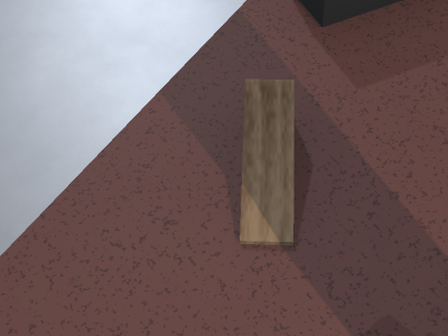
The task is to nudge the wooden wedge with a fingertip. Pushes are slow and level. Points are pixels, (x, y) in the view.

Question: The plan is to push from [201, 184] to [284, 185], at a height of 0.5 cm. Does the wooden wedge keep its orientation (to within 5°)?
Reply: No
